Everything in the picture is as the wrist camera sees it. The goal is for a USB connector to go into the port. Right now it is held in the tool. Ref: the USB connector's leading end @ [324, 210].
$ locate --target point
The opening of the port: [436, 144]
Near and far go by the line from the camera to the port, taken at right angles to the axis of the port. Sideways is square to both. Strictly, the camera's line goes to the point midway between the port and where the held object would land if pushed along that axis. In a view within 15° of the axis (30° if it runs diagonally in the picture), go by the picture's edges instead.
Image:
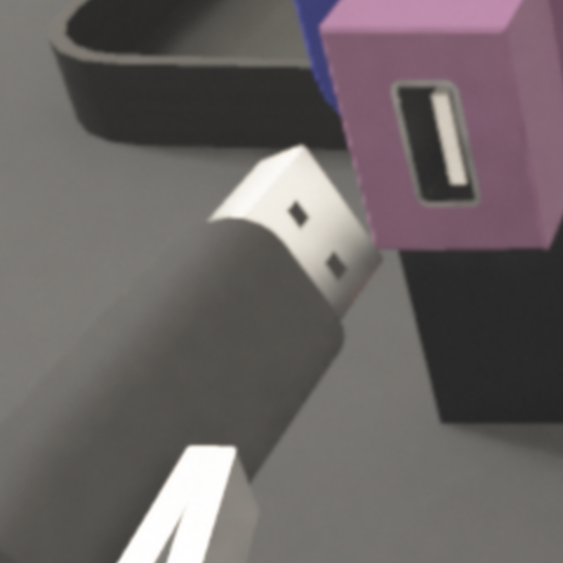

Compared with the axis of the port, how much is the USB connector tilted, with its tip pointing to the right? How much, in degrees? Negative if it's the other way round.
3.3
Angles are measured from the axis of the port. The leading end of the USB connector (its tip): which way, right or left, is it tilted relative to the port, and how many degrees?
Right, 3.3°
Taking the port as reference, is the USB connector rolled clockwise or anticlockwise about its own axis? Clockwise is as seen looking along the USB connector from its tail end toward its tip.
Anticlockwise
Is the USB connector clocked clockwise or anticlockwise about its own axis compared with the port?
Anticlockwise
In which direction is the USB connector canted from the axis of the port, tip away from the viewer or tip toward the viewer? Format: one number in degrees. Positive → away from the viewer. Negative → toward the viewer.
0.0
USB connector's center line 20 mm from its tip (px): [208, 357]
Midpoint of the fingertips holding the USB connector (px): [106, 480]
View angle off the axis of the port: 37.1°
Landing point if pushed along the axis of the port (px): [380, 124]
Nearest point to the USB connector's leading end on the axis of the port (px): [385, 232]
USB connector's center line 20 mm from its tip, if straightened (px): [223, 364]
